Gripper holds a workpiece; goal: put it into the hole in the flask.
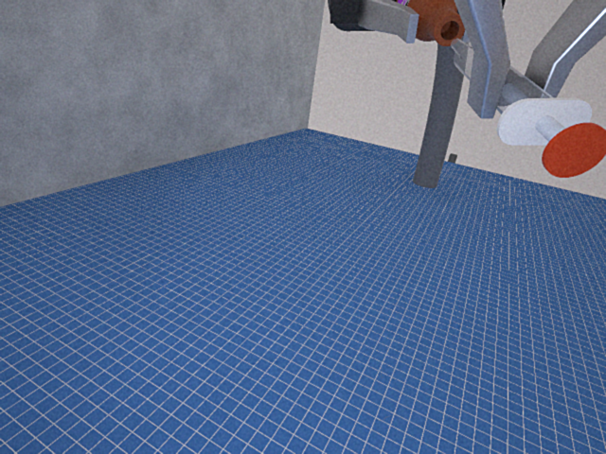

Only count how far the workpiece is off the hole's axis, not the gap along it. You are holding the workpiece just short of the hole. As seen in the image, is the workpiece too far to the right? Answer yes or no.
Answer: No
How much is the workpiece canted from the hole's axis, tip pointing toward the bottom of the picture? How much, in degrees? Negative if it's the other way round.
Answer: 0
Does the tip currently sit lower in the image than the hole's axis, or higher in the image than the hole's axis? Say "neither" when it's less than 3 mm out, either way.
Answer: neither
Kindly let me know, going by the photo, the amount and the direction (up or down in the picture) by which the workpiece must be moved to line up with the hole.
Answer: Up, 0.8 mm
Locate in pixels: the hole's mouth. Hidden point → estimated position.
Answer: (450, 30)
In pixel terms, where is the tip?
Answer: (455, 43)
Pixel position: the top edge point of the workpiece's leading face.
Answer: (457, 38)
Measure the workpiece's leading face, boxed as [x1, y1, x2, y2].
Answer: [450, 38, 460, 48]
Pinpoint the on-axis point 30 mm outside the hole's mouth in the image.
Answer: (472, 50)
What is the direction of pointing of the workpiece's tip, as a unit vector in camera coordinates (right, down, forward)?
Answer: [0.01, -0.64, 0.77]
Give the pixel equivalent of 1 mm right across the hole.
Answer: 2.3
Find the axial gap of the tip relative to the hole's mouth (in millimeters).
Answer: 18.1 mm
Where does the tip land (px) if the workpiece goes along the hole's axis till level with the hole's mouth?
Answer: (443, 32)
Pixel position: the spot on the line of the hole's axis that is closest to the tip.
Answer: (462, 41)
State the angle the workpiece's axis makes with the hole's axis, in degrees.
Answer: 0°
